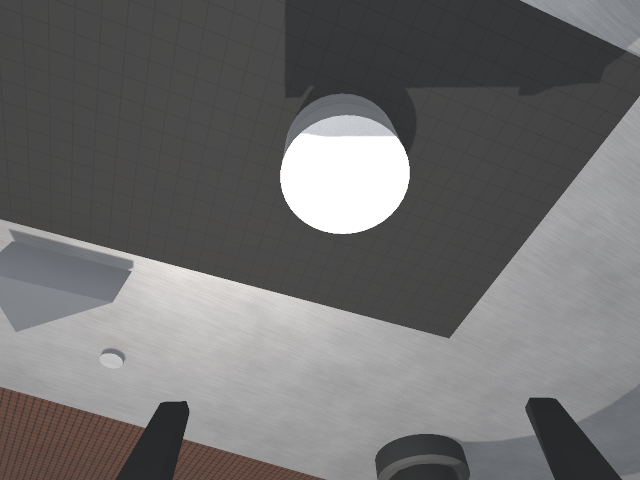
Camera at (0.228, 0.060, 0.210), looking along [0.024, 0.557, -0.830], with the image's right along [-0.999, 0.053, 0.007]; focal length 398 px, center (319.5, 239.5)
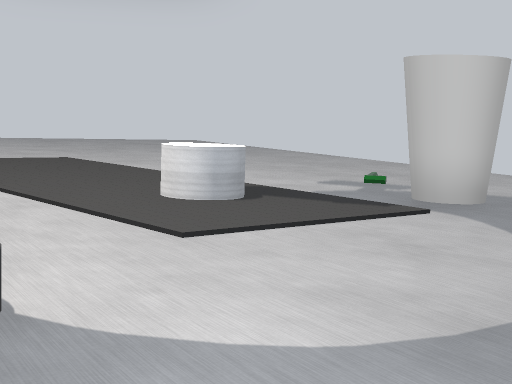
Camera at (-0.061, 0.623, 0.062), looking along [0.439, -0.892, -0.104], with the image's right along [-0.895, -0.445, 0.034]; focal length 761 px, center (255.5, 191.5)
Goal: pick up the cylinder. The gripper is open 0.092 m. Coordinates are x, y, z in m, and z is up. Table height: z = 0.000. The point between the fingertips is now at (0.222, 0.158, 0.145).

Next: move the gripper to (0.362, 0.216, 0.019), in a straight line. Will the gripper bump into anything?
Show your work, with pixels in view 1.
Path of the gripper's tip: (357, 404) to (117, 287)
Height above the table: 0.145 m to 0.019 m
After 0.180 m, a finger hits the triangular solid steel block at (41, 296).
Answer: Yes

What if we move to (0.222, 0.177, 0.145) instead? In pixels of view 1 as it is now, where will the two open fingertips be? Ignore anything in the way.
(203, 444) and (512, 441)

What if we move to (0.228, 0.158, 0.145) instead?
(168, 406) and (507, 403)

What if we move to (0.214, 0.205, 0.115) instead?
(257, 407) and (486, 404)

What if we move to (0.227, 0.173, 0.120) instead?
(205, 366) and (471, 364)
